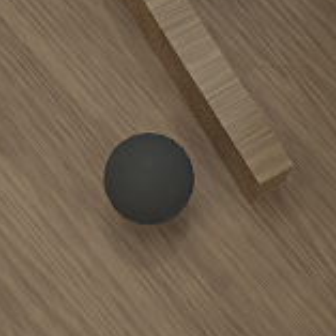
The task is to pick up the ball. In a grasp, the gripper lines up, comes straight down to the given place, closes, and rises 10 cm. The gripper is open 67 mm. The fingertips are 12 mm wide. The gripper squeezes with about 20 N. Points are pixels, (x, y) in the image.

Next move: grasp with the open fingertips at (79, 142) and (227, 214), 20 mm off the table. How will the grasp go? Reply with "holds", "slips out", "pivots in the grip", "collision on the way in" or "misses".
holds
